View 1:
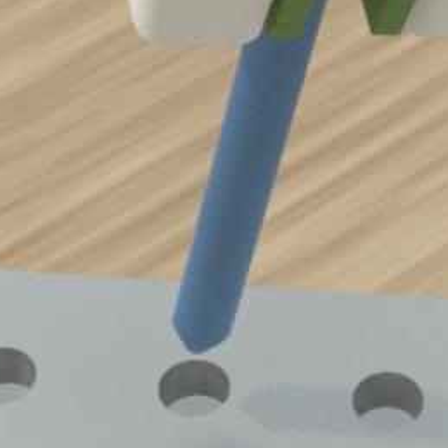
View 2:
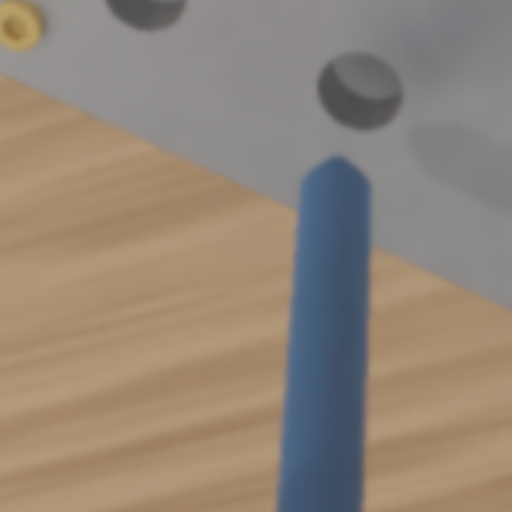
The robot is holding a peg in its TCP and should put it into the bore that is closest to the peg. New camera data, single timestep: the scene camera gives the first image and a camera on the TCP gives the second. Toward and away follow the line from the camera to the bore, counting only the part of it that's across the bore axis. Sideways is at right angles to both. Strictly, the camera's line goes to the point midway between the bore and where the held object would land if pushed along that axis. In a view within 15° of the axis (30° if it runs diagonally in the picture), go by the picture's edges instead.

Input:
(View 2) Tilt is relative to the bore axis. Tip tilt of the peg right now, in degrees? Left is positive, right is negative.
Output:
+11°
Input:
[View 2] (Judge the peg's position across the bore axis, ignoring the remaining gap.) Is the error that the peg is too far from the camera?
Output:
Yes
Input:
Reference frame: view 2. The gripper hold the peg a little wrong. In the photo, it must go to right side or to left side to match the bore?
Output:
Left side
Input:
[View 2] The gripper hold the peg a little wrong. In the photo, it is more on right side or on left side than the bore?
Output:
Right side
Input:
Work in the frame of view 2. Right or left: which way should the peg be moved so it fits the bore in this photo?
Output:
left
